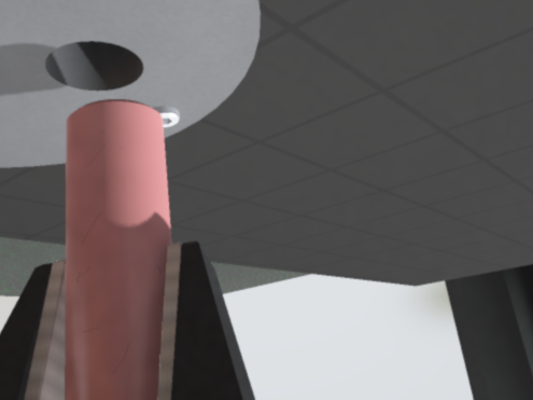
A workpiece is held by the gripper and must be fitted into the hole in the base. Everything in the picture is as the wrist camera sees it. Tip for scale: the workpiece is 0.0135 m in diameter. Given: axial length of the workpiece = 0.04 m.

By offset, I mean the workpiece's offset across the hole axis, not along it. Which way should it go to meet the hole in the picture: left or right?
Left

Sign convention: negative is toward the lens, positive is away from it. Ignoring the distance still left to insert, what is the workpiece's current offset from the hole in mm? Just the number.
-3
